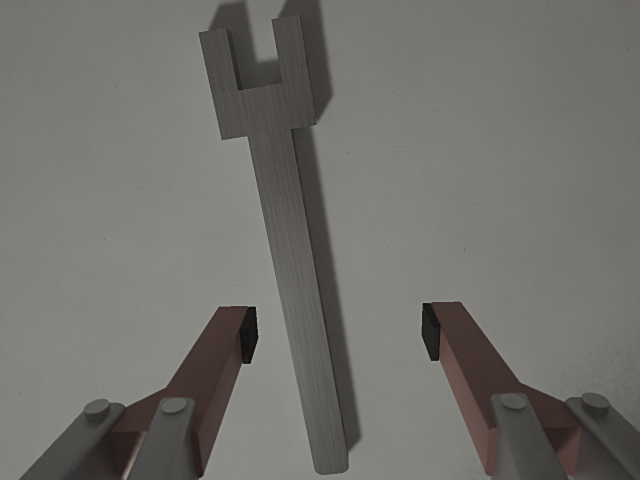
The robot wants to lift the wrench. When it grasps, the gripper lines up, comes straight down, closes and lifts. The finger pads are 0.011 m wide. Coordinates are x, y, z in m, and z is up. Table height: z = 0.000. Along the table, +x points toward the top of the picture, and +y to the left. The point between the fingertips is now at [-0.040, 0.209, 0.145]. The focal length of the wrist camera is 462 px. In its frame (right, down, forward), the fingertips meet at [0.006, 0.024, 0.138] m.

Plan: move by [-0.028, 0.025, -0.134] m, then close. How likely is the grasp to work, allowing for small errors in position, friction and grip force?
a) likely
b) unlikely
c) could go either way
c
